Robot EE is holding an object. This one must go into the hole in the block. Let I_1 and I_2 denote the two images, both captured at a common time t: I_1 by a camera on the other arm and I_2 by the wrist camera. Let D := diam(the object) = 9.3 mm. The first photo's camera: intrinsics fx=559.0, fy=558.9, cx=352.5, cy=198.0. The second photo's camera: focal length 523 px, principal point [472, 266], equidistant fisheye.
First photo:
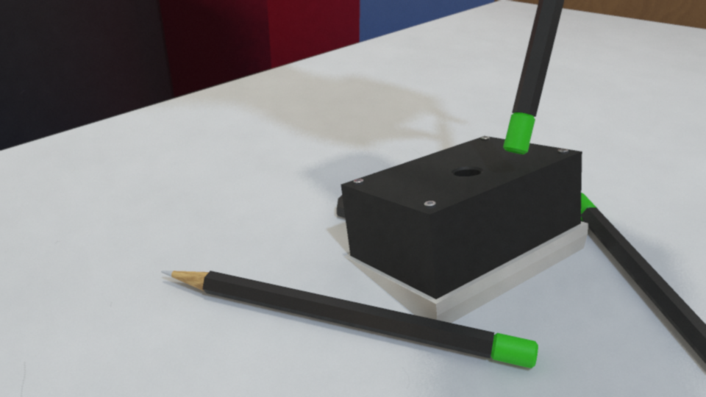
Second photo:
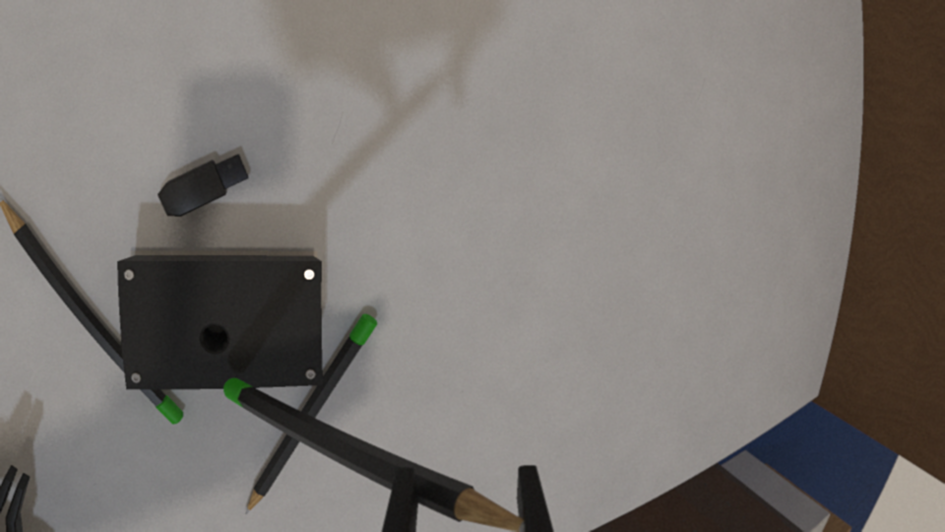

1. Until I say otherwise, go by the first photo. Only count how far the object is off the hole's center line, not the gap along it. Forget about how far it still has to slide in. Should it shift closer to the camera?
No
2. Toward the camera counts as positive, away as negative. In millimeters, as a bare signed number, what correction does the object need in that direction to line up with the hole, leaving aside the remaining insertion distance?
-7
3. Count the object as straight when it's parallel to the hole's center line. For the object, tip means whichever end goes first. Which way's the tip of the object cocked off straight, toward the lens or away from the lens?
Toward
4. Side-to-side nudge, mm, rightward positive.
-19 mm
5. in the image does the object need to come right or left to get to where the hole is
left
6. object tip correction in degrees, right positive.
15
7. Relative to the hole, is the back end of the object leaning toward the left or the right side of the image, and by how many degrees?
Toward the right side, 15 degrees
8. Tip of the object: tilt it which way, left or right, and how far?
15° to the right
